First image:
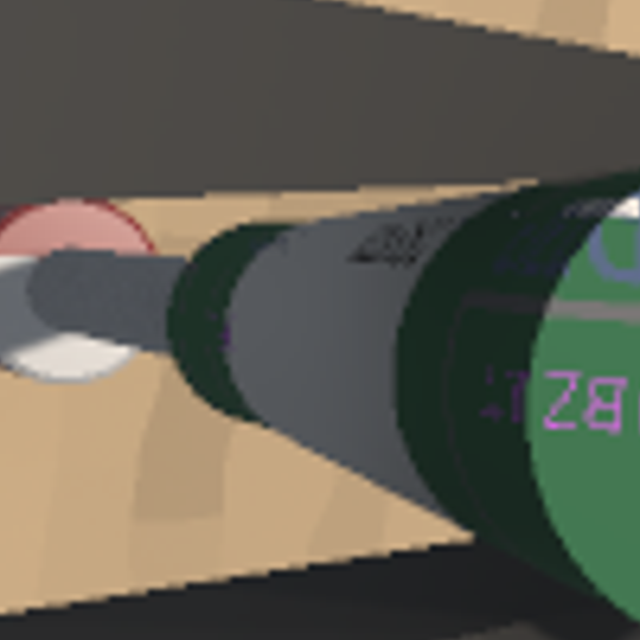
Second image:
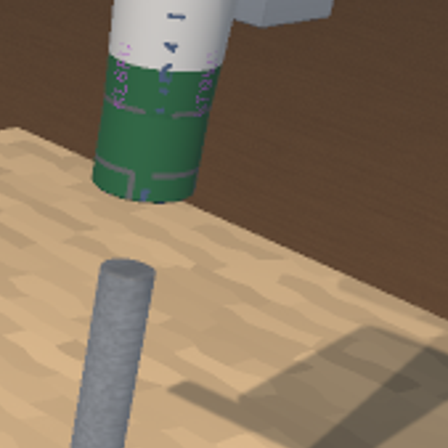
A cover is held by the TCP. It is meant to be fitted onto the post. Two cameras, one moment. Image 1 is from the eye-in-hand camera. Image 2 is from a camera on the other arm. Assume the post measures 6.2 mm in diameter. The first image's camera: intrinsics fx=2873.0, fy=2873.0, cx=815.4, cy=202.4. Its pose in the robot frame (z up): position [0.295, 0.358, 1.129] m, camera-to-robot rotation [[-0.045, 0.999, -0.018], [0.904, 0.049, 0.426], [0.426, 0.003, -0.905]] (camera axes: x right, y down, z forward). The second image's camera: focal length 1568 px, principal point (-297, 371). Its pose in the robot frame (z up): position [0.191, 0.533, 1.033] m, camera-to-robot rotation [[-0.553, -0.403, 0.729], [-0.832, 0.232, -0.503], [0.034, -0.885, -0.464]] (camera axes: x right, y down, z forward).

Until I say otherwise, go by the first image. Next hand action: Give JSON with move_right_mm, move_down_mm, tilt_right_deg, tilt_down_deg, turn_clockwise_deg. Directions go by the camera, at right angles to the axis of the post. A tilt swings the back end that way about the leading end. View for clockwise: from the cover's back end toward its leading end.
{"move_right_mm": 0.0, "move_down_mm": 0.0, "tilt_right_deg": 0, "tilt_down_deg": 0, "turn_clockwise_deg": 0}
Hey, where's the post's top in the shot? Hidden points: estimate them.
(223, 314)
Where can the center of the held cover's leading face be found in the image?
(267, 321)
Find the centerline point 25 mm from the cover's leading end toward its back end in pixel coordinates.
(400, 343)
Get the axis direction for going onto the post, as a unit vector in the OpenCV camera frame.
[-0.43, 0.00, 0.90]
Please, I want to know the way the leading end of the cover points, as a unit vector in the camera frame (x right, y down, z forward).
[-0.43, 0.00, 0.90]
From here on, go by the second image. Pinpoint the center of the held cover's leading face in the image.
(142, 185)
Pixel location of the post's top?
(127, 269)
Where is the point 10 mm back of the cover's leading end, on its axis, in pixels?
(157, 99)
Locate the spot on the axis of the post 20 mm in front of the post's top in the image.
(157, 100)
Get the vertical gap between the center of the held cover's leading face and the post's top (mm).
10.2
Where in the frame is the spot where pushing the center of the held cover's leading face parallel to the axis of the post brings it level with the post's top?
(127, 269)
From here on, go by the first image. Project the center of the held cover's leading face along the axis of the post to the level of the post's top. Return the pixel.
(223, 314)
